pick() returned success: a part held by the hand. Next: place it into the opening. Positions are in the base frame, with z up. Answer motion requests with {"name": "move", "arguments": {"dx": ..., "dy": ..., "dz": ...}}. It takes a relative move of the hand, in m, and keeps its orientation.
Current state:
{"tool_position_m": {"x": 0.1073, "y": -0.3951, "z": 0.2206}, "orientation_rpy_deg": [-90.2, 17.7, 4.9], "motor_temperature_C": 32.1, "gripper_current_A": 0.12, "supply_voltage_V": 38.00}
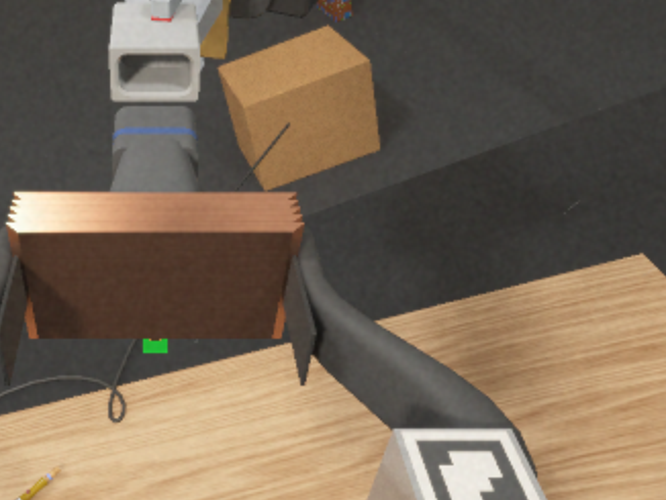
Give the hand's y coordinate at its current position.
-0.3951
